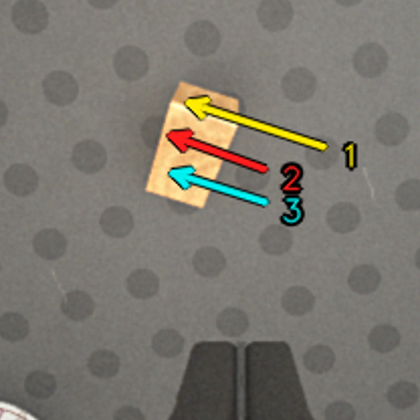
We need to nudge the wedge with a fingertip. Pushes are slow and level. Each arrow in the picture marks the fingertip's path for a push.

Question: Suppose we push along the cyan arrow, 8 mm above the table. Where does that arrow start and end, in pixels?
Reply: From (265, 202) to (173, 173)

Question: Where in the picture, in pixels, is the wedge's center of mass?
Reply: (195, 137)

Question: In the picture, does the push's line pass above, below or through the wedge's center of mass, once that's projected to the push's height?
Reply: Below it

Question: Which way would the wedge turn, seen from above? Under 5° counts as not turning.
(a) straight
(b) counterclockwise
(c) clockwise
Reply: c
